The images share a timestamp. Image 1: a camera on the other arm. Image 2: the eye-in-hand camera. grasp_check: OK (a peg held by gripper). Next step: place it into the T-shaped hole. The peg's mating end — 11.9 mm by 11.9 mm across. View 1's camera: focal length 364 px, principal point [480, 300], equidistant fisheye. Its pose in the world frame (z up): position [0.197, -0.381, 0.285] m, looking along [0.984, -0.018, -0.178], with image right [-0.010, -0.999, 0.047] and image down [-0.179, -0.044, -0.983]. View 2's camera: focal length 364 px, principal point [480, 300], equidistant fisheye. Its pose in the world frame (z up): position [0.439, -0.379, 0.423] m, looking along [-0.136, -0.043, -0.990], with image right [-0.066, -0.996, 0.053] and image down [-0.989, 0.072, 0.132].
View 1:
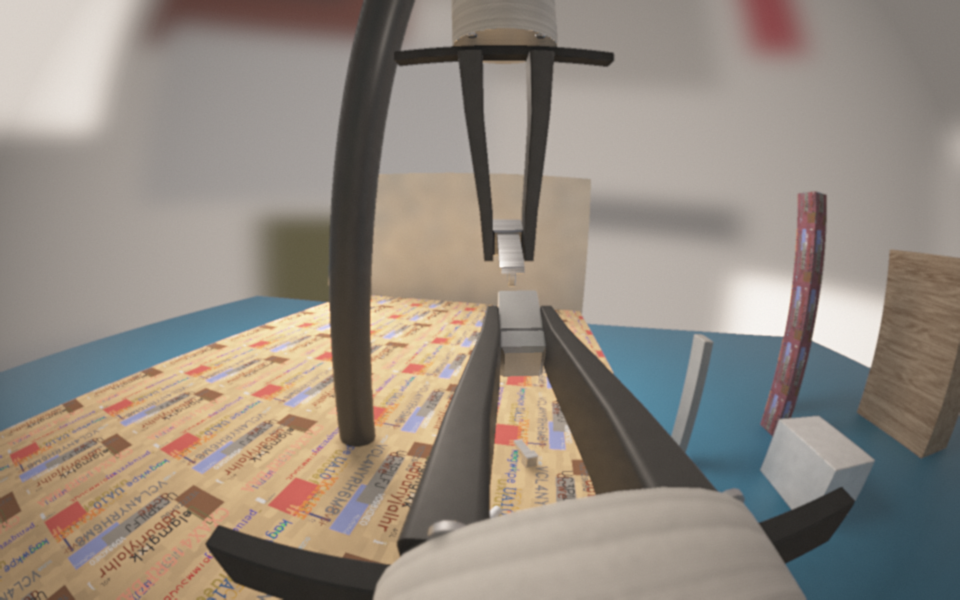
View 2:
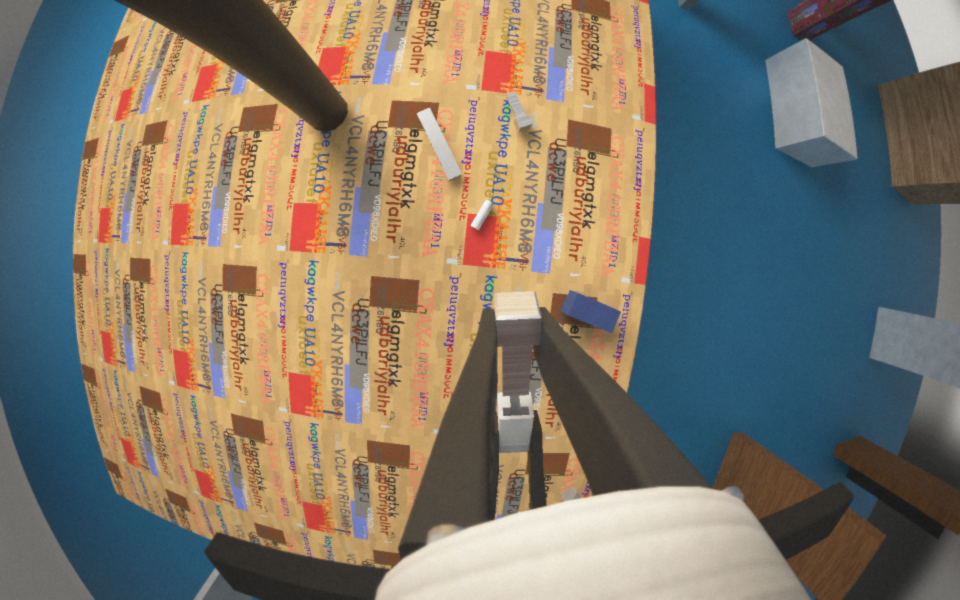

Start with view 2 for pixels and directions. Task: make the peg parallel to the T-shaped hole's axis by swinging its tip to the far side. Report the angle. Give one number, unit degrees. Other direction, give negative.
0
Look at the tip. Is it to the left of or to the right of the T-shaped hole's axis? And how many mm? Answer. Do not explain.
Left, 1 mm
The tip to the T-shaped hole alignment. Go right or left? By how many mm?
Right, 1 mm
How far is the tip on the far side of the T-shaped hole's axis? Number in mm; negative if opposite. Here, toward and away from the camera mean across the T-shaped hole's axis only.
-3
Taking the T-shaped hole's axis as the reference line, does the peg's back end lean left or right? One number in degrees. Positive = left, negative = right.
1
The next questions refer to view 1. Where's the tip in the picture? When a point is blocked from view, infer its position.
[512, 277]
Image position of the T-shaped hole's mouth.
[516, 305]
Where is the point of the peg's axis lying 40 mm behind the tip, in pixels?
[507, 238]
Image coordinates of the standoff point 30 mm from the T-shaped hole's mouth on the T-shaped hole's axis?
[513, 269]
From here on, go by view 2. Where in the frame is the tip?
[514, 386]
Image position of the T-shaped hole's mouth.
[515, 405]
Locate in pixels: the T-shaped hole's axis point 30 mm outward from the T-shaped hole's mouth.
[517, 365]
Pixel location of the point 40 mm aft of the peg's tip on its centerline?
[516, 321]
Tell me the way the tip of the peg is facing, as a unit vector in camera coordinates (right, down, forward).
[0.05, 0.81, 0.59]
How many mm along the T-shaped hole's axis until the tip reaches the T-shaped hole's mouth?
18 mm
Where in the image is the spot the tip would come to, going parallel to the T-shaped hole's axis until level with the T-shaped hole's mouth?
[513, 409]
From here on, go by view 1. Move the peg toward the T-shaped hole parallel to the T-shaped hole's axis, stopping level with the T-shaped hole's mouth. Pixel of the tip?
[514, 300]
